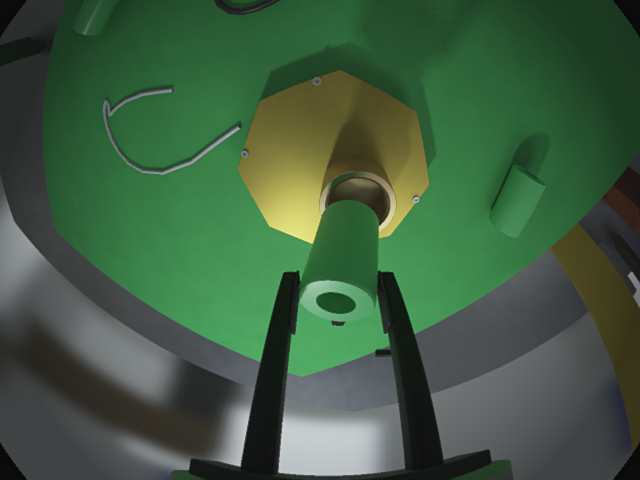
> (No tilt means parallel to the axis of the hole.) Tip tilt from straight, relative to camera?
3° toward the camera.
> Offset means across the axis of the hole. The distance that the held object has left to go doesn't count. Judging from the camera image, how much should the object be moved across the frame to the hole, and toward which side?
6.3 mm toward the right
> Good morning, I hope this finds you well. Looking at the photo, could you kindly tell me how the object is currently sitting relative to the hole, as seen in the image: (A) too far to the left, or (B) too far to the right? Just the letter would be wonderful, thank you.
A
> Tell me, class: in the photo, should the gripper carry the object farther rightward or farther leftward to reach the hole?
It should carry it farther rightward.
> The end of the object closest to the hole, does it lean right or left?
It leans right.
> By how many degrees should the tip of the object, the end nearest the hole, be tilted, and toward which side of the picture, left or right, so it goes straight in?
7° to the left
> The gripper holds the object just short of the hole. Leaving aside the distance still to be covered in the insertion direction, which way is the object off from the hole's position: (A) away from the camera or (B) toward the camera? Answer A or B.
A
